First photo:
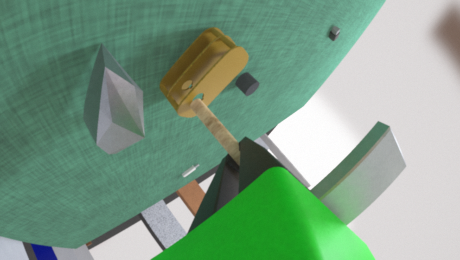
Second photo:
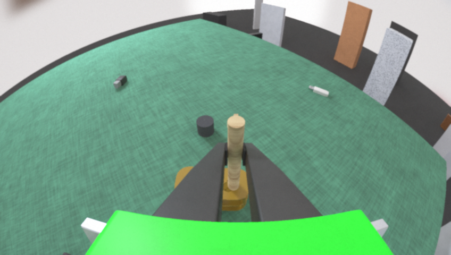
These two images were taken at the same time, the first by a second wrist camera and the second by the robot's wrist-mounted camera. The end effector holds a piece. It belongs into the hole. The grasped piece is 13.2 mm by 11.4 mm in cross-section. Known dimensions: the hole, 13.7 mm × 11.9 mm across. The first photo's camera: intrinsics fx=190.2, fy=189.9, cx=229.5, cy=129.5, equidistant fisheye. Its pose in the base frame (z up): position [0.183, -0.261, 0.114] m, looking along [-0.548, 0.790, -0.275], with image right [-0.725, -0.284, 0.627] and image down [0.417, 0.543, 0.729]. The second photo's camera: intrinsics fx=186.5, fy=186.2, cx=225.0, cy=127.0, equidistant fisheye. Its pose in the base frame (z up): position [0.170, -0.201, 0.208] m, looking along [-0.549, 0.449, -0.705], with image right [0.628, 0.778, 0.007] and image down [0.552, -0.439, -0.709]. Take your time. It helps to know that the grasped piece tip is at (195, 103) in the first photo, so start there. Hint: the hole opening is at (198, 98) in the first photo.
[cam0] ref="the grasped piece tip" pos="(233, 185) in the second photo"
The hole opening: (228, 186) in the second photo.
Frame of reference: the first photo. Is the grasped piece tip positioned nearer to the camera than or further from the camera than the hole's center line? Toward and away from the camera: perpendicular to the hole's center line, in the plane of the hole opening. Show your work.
The first photo: tip at (195, 103), hole at (198, 98)
The second photo: tip at (233, 185), hole at (228, 186)
Let g be the gap along the axis, d the offset away from the first photo's camera, and s the offset to the right in the first photo
s ≈ -4.7 mm
In the first photo it looks 1.7 mm out along the axis: 0.87 g + 0.49 d + 0.01 s = 1.7
In the second photo it looks 1.6 mm out along the axis: 0.45 g + 0.86 d + 0.24 s = 1.6
Solving: g = 0.3 mm, d = 3.0 mm
Answer: Further
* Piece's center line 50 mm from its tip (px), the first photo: (232, 146)
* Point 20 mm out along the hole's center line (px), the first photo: (212, 114)
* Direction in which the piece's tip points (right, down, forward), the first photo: [-0.63, -0.71, 0.30]
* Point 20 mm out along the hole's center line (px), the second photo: (228, 177)
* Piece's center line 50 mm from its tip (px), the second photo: (234, 158)
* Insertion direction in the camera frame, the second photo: [-0.01, 0.71, 0.71]
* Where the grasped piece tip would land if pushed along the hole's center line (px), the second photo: (233, 185)
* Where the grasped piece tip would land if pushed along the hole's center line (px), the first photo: (195, 103)

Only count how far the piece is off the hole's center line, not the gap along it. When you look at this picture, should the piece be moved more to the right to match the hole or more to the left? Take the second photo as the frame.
left
